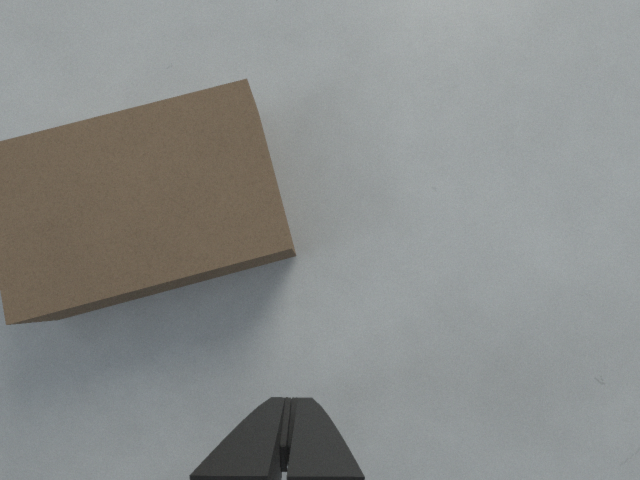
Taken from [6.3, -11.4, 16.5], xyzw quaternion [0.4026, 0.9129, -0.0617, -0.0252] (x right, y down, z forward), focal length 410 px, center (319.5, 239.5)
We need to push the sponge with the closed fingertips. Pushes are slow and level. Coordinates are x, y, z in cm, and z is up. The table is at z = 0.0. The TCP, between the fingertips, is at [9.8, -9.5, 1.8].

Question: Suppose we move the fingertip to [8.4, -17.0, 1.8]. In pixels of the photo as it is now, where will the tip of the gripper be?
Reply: [168, 235]

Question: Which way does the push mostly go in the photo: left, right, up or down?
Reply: up

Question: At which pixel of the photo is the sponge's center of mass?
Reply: [147, 205]

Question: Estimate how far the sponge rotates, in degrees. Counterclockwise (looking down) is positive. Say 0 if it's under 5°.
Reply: 0
